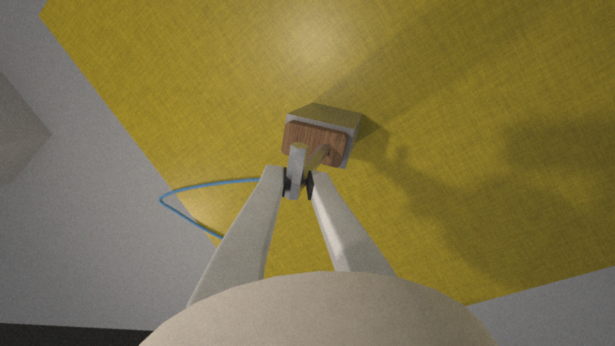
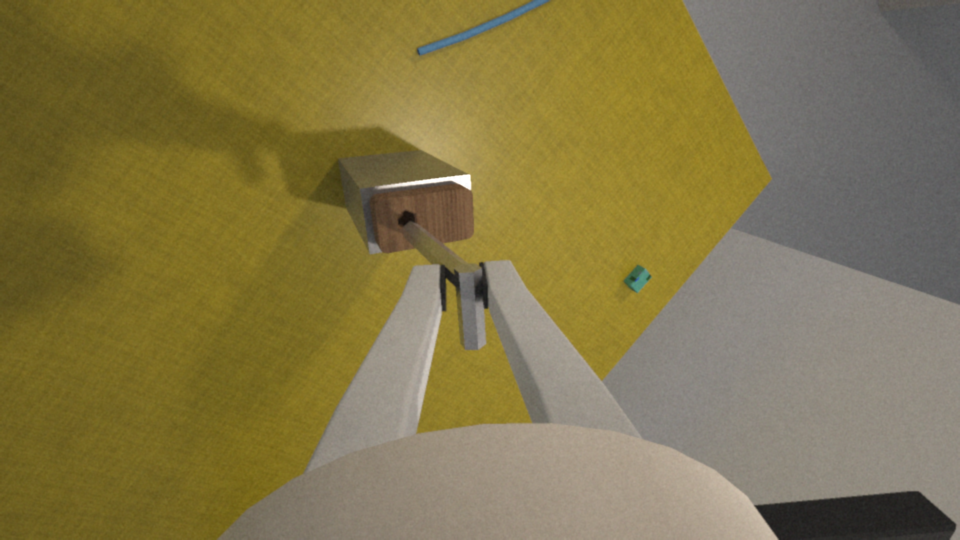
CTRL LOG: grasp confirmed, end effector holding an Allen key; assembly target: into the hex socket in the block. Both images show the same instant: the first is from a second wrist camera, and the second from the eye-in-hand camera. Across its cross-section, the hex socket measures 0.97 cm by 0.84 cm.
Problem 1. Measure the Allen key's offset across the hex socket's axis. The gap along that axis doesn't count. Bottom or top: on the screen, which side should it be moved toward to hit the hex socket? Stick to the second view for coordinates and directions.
top
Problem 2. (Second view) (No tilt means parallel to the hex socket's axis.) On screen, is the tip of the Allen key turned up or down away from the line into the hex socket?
down
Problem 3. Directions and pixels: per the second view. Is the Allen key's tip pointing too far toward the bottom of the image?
Yes
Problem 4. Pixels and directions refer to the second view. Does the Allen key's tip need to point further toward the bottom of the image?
No
